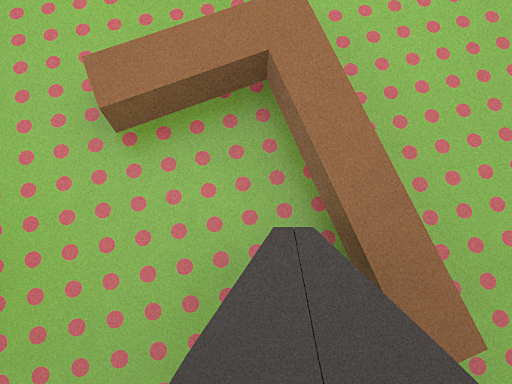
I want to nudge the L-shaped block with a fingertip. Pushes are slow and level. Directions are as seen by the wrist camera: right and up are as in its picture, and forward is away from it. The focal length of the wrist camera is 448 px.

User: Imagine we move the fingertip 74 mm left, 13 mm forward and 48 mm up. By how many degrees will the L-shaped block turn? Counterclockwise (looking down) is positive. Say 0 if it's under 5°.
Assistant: 0

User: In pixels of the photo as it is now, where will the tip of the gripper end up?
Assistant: (11, 68)

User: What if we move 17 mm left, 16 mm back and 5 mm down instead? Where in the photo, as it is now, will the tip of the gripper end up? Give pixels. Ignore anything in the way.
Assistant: (213, 291)

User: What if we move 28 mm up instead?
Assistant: (291, 137)
